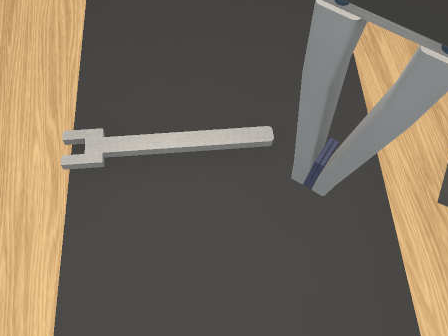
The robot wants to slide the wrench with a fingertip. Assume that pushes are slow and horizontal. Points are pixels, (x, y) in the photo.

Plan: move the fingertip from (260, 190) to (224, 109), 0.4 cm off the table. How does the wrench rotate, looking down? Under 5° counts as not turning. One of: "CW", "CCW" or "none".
CCW

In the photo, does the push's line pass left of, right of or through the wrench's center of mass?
Right of it

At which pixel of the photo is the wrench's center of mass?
(158, 143)

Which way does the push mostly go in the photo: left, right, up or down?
up
